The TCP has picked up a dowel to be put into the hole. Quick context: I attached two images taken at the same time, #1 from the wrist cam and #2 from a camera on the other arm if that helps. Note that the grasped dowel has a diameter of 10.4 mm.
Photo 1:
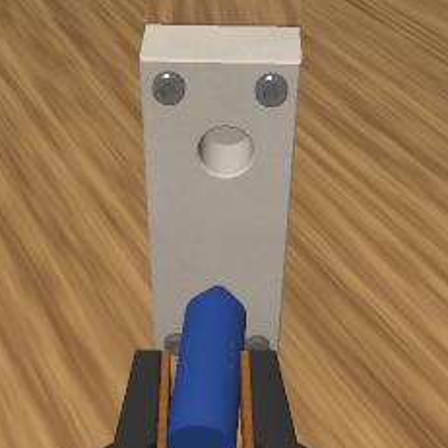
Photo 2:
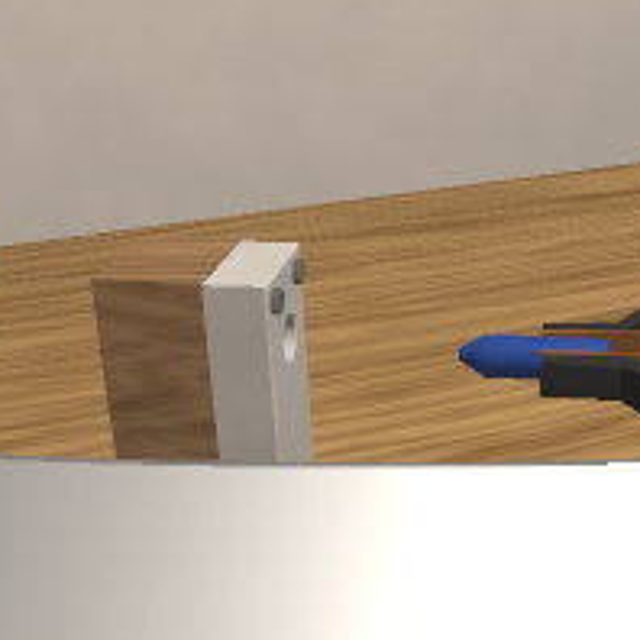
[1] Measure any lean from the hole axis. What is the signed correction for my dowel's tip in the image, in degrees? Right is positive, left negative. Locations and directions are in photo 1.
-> -3°
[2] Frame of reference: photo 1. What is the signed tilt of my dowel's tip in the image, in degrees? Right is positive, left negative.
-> 3°
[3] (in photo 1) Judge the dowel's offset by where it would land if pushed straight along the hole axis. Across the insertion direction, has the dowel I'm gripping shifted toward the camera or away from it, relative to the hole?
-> It has shifted away from the camera.
